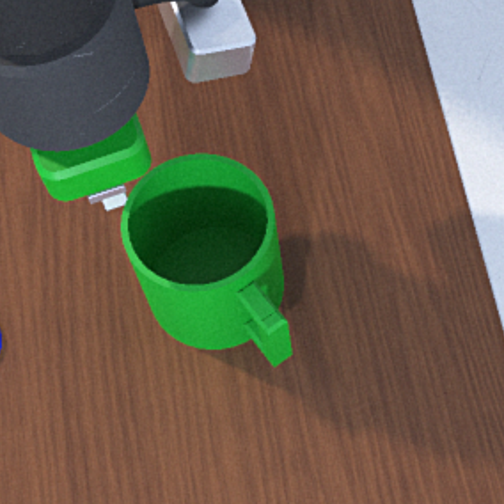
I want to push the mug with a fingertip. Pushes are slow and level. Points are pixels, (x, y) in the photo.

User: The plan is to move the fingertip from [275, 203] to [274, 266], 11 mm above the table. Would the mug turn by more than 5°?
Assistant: Yes.
